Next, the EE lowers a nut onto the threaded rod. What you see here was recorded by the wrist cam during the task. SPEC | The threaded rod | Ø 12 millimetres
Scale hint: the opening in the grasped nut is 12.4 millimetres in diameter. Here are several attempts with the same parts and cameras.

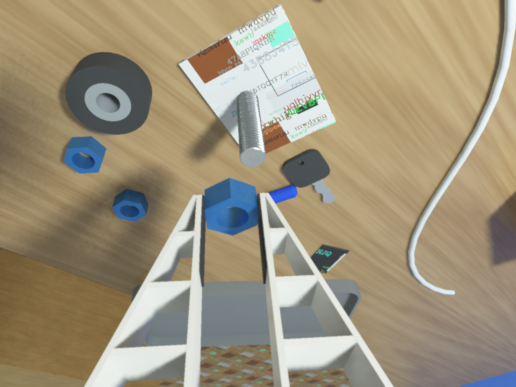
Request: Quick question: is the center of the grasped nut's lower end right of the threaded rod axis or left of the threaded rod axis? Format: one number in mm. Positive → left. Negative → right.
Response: 10

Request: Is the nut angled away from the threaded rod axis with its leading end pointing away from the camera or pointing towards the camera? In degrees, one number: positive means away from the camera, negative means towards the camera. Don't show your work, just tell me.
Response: -1

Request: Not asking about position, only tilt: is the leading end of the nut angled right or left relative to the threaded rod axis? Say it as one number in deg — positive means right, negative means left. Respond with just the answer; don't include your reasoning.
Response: -2

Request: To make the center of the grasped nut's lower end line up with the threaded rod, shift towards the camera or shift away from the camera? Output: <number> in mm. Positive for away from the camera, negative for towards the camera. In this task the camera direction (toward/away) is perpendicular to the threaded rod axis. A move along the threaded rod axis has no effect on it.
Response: 5

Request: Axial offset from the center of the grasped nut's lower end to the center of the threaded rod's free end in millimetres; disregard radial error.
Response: 28 mm

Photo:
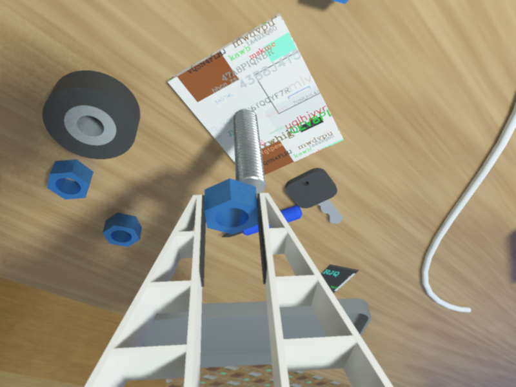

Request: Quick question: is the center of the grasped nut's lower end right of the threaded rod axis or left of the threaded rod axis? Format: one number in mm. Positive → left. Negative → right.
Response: 8

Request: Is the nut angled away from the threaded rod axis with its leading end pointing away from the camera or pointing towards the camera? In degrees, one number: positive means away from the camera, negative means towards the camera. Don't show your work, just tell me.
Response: -5

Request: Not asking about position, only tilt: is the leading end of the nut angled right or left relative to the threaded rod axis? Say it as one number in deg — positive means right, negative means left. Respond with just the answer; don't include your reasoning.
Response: -1

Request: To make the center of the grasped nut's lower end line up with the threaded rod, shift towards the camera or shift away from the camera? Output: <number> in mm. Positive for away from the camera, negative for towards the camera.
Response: 1

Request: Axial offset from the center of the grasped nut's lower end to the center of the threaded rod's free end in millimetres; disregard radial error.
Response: 5 mm

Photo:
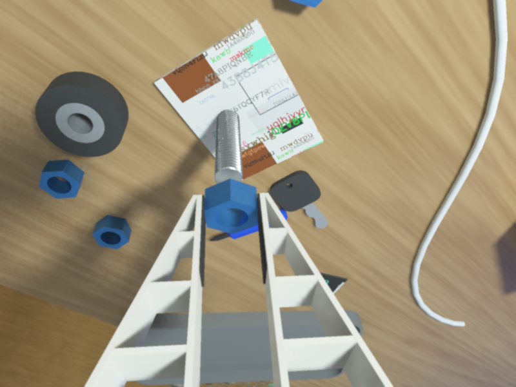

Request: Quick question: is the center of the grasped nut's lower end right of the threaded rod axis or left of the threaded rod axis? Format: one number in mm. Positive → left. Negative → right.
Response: -1

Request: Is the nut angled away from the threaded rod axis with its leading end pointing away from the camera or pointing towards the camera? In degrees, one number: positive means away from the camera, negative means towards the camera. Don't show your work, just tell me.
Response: -10

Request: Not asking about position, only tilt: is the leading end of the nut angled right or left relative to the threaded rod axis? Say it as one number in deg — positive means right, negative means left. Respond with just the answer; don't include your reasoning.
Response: 0

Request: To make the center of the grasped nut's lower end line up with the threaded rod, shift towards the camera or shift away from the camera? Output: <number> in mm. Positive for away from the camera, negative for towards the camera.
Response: 3

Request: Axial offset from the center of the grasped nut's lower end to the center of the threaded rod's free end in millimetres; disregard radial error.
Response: 14 mm

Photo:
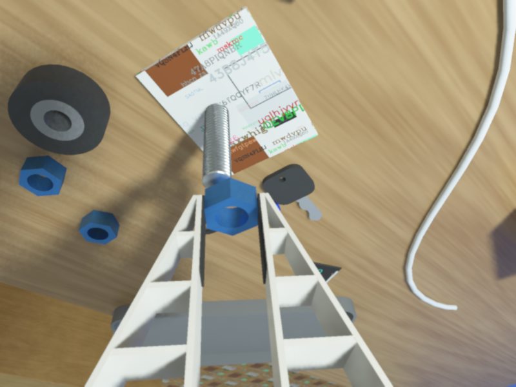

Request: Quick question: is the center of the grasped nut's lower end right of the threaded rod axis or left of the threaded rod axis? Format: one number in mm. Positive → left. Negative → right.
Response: -5

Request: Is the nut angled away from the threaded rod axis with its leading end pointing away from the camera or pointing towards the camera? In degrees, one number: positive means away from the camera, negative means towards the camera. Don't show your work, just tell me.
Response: 0

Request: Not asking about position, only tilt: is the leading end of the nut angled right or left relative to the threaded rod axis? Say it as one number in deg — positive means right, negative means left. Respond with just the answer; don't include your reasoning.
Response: 0

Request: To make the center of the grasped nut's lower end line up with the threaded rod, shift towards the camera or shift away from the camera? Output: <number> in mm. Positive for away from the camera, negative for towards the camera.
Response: -2

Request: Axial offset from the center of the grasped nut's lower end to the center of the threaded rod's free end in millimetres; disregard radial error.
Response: 6 mm

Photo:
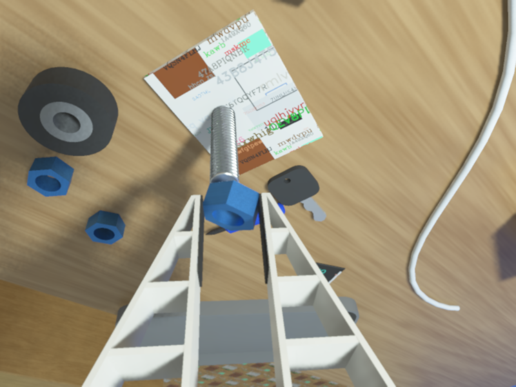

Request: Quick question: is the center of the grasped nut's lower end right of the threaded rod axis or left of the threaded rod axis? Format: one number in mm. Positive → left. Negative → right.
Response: -4

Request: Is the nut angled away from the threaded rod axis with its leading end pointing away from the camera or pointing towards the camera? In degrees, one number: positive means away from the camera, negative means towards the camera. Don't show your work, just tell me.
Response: -14

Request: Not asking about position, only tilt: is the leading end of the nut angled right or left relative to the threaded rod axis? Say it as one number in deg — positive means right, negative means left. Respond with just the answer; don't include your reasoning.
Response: 17

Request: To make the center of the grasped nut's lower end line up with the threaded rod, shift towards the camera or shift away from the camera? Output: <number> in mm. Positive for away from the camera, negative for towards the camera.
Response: 1

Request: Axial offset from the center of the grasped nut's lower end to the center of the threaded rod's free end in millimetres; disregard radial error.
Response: 7 mm

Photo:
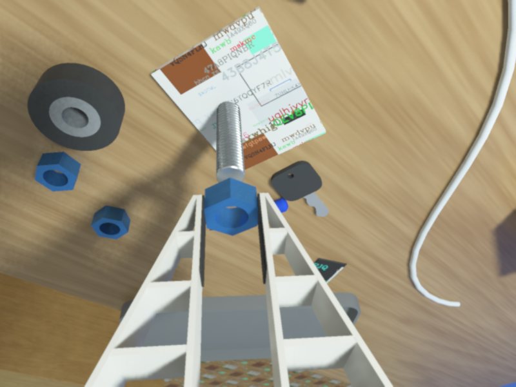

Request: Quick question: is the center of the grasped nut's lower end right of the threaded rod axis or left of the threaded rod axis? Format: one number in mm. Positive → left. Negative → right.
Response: 0

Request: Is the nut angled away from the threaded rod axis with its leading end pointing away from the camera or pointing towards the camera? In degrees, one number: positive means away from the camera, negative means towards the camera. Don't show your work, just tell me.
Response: 0

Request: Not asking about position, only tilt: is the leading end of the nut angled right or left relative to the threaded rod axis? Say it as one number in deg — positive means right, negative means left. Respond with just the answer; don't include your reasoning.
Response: 0

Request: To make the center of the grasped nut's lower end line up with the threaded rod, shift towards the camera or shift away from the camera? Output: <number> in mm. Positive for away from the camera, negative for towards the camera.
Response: 0

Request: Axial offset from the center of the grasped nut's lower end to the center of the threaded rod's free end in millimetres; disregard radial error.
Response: 11 mm

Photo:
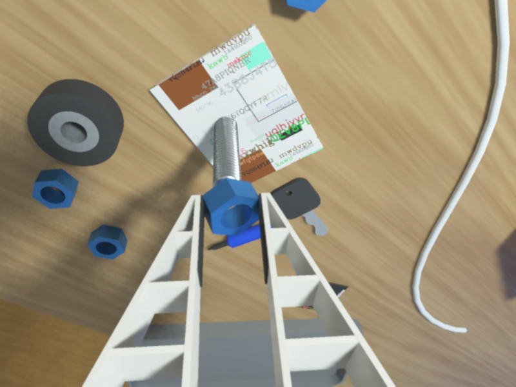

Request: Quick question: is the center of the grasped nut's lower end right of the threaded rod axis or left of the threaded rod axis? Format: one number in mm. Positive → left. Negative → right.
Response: 0

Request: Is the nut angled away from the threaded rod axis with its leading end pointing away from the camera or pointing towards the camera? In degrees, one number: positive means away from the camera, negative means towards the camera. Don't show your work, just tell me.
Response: -2

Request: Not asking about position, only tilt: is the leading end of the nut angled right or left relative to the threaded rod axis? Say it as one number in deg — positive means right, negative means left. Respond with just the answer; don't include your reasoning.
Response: -19

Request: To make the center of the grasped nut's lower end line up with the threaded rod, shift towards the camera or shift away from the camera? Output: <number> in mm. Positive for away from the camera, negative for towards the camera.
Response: 2

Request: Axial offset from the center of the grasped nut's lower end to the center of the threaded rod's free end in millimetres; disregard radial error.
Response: 8 mm

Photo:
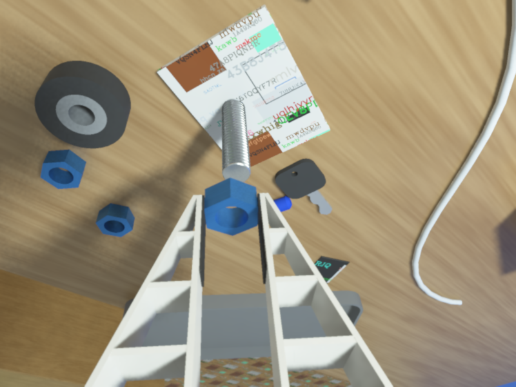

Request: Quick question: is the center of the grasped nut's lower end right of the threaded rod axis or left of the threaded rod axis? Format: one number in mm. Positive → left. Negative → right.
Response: 3

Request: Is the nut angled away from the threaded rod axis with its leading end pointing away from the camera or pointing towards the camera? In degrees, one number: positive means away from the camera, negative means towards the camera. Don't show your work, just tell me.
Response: 0

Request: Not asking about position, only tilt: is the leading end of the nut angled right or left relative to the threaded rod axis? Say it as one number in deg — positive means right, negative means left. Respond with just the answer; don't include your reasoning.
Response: 0

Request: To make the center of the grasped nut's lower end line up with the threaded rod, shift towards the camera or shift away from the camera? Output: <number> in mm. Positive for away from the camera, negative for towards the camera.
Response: 0

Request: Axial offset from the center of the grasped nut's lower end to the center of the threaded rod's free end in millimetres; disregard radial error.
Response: 13 mm
